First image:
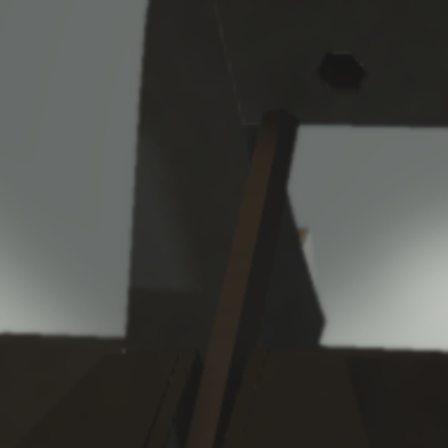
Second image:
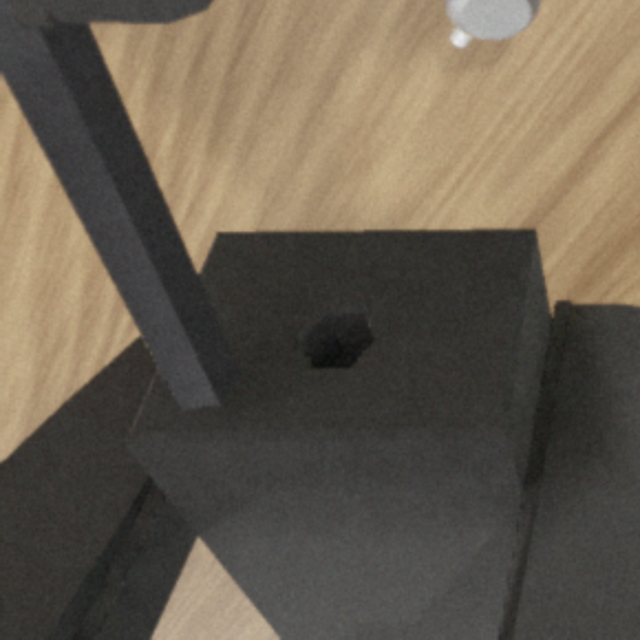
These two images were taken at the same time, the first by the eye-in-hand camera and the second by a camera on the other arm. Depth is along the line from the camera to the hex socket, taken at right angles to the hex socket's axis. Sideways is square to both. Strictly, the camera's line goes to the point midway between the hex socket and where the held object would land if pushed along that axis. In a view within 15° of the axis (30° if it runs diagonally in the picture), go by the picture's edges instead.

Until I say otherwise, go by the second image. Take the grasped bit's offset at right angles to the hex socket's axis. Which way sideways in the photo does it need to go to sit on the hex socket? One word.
right
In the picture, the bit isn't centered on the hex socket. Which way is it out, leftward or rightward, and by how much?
Leftward, 7.5 mm
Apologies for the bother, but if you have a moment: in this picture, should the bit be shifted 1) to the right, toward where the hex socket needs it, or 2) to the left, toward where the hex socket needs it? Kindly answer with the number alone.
1
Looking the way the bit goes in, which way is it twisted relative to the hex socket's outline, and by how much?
Counterclockwise, 11°
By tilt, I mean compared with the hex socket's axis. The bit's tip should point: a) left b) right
b
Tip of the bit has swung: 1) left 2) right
1
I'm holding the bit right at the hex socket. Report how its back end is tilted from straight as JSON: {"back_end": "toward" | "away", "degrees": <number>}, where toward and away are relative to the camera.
{"back_end": "toward", "degrees": 3}
